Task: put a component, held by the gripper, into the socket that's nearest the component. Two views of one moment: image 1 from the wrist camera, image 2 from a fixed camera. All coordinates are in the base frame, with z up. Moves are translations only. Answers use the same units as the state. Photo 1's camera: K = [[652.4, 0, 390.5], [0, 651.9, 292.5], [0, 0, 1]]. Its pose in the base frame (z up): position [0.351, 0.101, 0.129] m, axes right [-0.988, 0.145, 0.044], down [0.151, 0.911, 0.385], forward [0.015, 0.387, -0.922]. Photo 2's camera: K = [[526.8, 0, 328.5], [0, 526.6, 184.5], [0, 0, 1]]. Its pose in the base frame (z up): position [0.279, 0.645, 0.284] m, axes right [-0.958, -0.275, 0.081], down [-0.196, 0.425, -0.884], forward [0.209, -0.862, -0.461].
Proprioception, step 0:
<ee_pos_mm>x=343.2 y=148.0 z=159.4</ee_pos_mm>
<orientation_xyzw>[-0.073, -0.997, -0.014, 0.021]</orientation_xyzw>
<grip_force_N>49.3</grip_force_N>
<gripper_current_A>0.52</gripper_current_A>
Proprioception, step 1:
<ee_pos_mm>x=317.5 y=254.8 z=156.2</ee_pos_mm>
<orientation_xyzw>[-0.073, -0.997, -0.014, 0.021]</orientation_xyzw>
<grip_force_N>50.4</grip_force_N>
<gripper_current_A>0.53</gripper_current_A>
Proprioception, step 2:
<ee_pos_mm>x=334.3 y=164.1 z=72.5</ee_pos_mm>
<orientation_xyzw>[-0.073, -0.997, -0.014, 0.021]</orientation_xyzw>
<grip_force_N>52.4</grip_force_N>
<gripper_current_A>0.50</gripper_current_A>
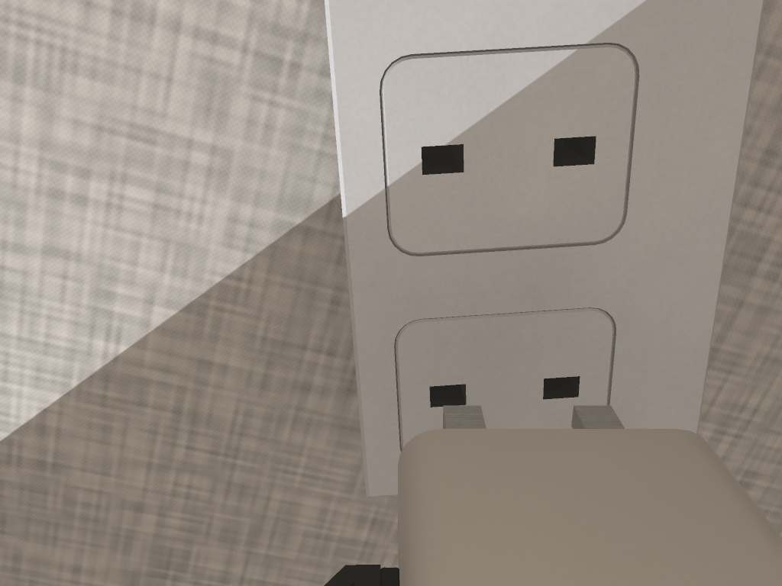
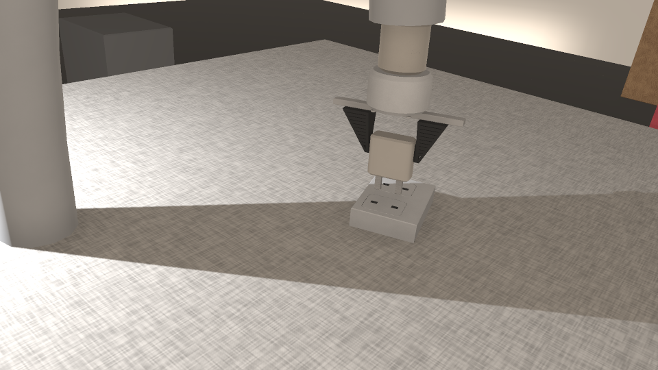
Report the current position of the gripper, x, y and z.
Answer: x=334.3 y=164.1 z=72.5
